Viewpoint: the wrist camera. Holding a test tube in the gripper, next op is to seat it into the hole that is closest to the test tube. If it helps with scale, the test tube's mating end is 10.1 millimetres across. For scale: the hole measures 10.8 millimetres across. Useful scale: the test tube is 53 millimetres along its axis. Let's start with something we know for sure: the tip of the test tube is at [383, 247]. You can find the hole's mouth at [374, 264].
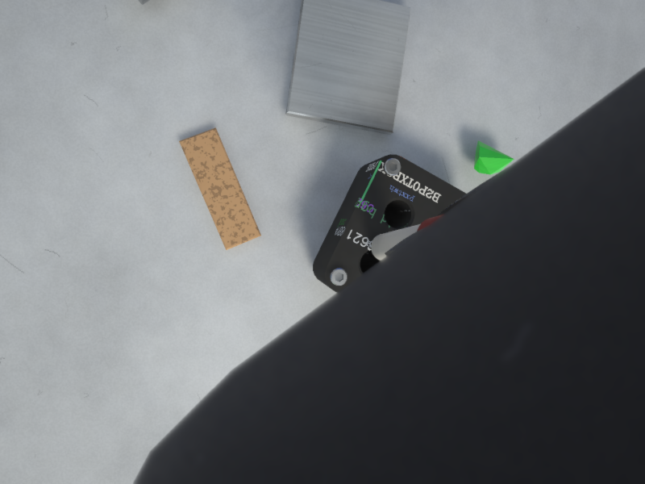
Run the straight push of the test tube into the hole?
No. Tilt the test tube's rear end 7 degrees toward the bottom of the picture, pivoting on its tip. Move the test tube 6.8 mm toward the bottom of the picture and 1.0 mm toward the viewer. Then guide it straight in.
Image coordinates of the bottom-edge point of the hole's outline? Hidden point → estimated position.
[371, 278]
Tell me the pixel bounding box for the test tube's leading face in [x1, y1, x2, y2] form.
[371, 235, 394, 259]
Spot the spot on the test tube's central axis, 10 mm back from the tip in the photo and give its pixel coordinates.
[393, 245]
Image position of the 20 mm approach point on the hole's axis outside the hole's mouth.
[393, 270]
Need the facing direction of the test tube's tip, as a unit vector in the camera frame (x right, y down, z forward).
[-0.23, 0.09, 0.97]
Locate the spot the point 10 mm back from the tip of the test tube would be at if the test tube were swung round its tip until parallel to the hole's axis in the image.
[392, 249]
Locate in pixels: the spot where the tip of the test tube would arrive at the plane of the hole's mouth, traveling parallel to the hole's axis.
[381, 247]
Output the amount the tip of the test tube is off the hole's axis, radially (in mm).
6.9 mm
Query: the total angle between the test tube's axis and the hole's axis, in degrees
7 degrees
